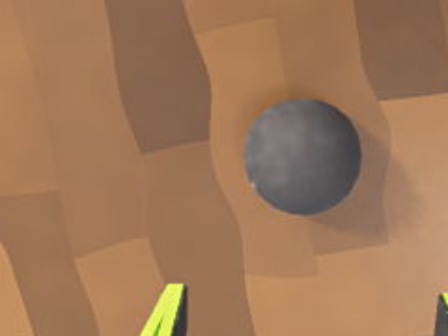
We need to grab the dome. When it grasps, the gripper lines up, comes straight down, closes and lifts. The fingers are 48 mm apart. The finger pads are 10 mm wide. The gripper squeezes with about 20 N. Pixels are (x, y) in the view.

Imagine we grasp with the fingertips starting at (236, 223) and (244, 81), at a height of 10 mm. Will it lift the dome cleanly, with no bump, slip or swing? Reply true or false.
false
